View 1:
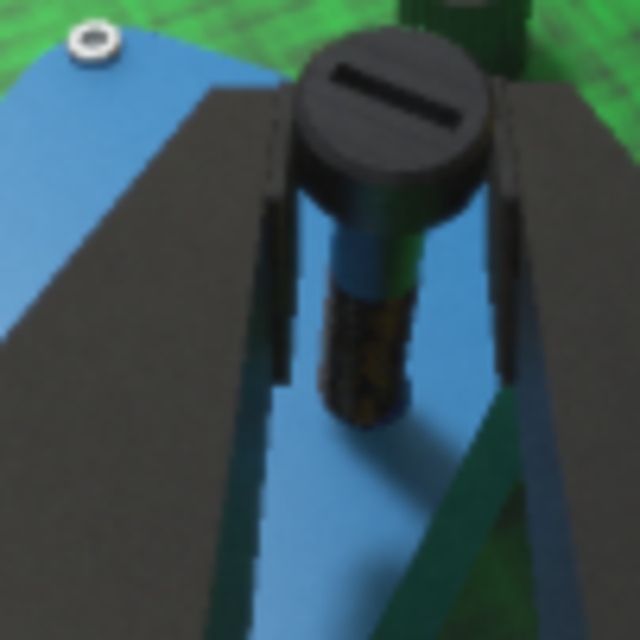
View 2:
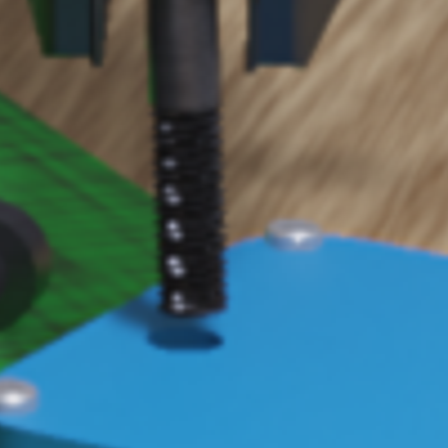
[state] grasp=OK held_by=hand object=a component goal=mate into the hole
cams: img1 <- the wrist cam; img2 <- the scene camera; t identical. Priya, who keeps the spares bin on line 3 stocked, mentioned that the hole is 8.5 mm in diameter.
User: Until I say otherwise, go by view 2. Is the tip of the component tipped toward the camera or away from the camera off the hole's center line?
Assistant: toward

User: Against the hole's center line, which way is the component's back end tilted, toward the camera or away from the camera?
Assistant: away

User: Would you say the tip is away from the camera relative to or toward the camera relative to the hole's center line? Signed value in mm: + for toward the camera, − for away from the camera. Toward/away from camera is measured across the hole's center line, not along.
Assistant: -1.6

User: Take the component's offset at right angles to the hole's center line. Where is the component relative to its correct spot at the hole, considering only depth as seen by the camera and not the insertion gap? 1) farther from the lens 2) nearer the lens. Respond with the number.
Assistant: 1
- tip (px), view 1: (359, 390)
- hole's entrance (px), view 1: (367, 392)
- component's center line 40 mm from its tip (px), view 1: (391, 136)
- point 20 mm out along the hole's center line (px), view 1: (364, 262)
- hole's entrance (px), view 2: (184, 339)
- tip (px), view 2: (193, 310)
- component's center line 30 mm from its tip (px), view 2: (182, 29)
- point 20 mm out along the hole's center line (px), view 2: (191, 157)
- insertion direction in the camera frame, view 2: [-0.02, 0.90, 0.43]
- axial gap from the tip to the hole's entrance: 2.7 mm
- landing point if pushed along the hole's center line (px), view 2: (192, 335)
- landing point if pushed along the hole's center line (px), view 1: (359, 406)

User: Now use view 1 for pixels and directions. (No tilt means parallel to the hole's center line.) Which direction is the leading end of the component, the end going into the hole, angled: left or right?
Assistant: left

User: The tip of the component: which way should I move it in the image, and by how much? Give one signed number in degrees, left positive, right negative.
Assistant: -4°
